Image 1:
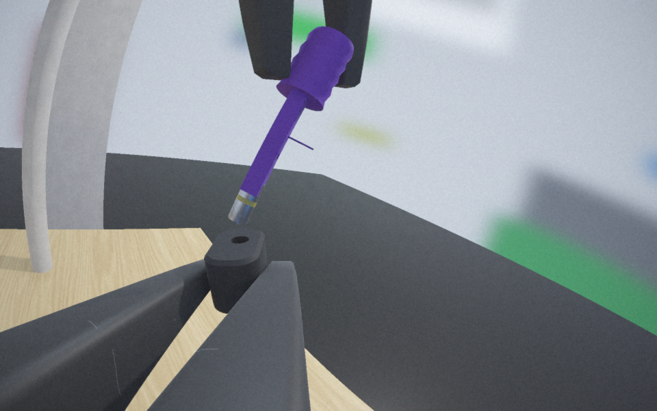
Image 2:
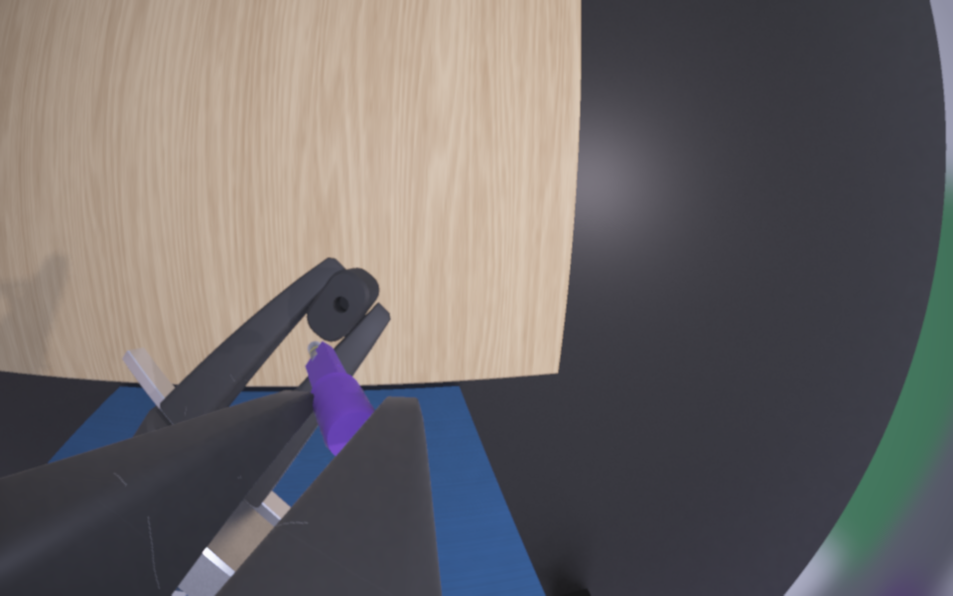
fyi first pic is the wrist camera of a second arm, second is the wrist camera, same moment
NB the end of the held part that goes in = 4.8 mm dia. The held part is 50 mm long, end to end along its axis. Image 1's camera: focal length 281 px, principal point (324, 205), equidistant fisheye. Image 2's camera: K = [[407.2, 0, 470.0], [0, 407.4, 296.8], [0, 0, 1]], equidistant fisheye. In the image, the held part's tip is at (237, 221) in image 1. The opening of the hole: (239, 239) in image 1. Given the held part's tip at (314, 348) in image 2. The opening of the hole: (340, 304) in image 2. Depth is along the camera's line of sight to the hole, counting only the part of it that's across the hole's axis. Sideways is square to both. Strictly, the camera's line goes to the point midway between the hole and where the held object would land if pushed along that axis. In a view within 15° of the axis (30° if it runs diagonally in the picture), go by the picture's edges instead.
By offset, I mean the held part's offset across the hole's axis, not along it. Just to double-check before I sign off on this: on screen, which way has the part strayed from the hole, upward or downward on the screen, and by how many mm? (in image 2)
Downward, 8 mm
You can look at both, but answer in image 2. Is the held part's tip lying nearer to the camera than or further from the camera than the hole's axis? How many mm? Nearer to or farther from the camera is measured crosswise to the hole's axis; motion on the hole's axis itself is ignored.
Further, 11 mm
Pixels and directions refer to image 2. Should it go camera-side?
Yes.
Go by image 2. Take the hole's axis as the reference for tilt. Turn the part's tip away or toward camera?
toward
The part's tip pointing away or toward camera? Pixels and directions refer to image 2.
away
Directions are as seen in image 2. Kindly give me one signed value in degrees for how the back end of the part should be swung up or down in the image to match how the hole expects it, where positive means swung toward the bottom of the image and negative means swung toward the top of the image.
-21°
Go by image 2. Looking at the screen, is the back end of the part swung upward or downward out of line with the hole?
downward
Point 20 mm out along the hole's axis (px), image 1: (233, 170)
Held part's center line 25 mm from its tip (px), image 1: (285, 124)
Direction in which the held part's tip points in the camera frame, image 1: [-0.45, 0.90, 0.00]
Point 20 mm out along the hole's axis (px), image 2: (318, 315)
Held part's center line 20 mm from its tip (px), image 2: (326, 375)
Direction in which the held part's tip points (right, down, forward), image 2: [-0.49, -0.24, 0.84]
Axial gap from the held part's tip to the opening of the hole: 10 mm
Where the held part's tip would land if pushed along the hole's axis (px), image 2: (325, 340)
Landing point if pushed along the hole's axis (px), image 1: (241, 260)
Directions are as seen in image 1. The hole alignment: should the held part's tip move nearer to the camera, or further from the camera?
Further
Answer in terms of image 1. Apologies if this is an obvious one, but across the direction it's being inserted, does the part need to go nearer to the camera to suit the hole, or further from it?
further
